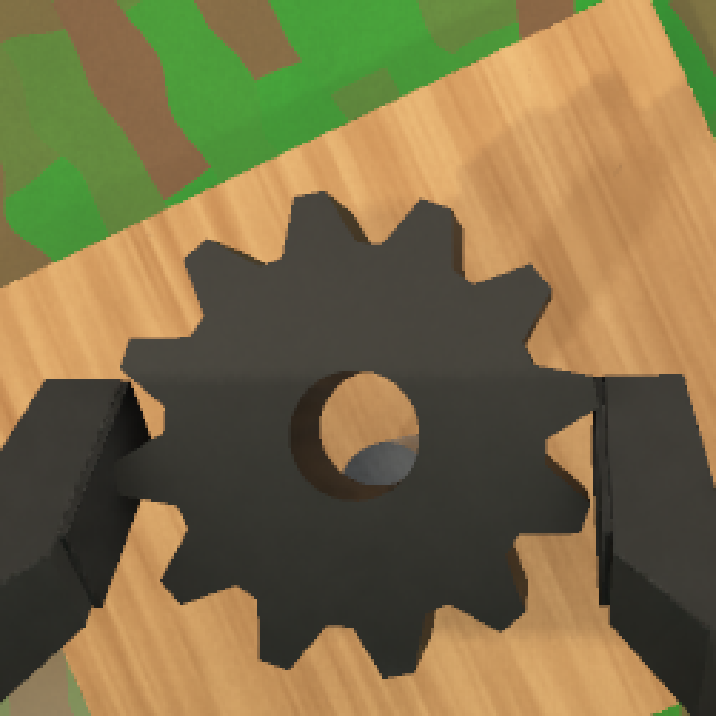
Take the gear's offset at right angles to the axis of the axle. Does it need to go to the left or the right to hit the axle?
left
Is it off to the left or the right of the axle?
right
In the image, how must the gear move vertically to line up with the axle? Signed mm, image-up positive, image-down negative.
-7.7 mm
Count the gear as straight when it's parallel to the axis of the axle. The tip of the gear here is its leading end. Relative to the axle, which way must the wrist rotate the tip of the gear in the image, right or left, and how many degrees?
Right, 2.4 degrees
